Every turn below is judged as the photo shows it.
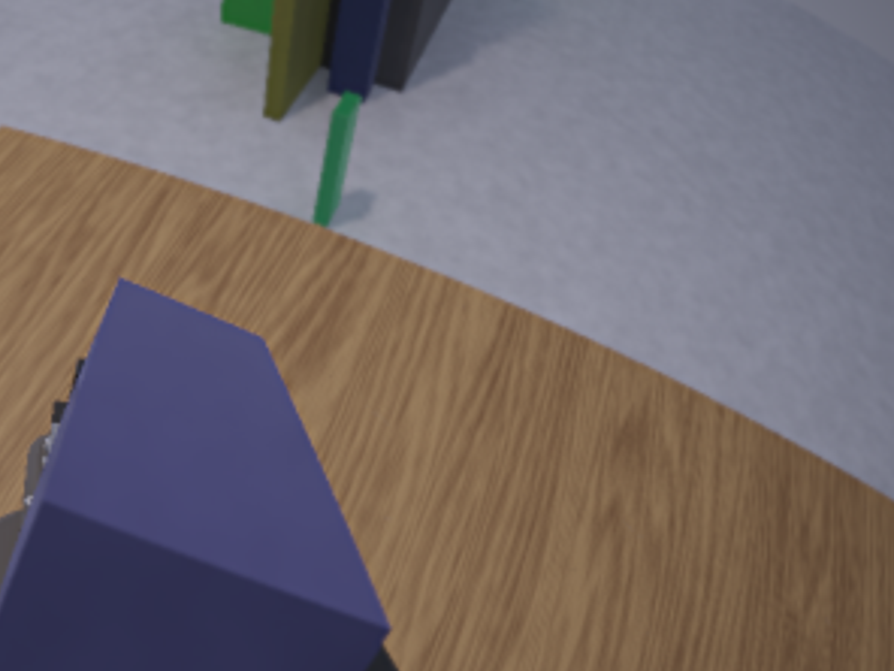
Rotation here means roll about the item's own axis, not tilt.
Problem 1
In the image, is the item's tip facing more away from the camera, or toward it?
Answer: away
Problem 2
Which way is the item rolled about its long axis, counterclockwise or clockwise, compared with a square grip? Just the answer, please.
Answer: clockwise
